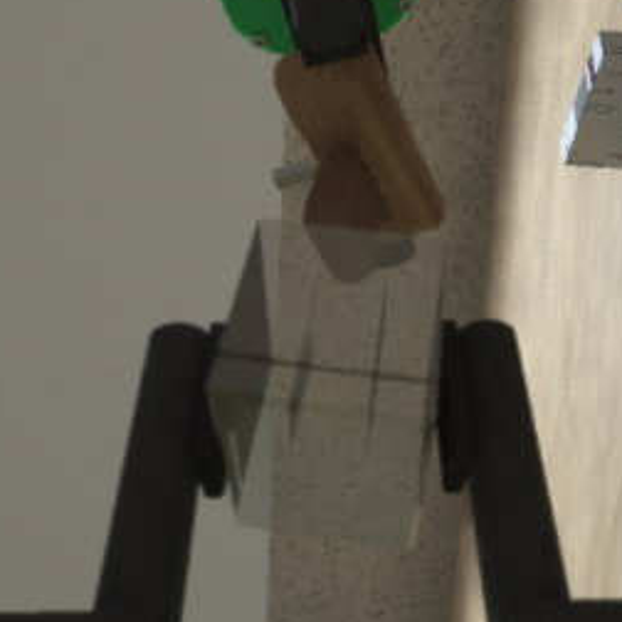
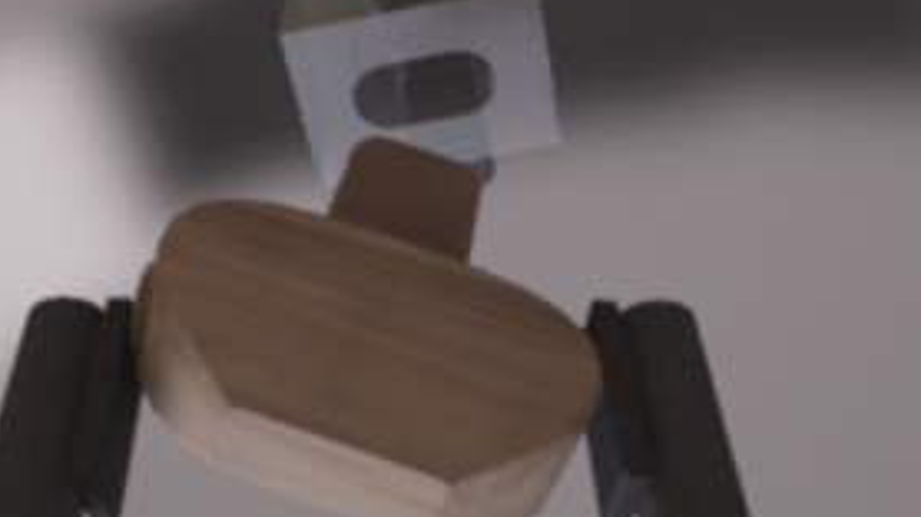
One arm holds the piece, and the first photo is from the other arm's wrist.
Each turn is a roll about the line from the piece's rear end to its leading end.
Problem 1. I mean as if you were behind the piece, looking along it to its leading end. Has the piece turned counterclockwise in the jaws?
No
